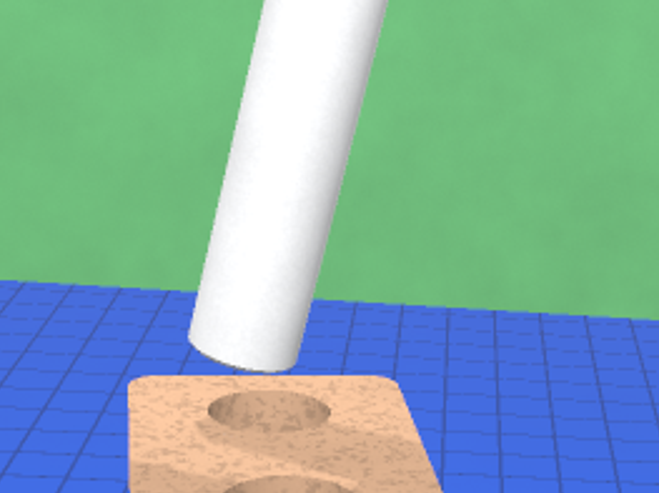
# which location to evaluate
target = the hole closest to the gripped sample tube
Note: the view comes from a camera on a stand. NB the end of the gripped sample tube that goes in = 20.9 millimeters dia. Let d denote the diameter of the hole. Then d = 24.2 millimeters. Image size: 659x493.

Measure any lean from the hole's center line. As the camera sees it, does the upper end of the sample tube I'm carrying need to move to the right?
No
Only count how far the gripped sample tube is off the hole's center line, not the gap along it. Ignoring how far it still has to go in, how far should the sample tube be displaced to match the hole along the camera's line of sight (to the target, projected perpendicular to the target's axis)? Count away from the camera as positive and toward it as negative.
+7 mm
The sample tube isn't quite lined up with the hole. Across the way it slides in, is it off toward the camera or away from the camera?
toward
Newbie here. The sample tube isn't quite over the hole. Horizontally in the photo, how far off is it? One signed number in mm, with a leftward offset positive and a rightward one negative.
+5 mm
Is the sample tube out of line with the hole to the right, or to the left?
left
